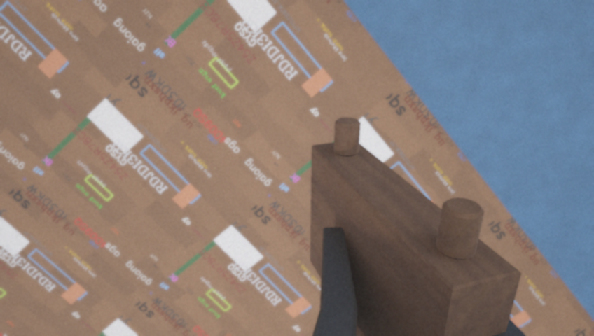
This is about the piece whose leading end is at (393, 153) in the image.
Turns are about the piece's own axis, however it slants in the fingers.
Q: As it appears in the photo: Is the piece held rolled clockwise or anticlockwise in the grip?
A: anticlockwise
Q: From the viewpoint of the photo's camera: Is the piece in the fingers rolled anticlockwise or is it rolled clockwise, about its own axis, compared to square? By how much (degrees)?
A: anticlockwise, 18.6 degrees
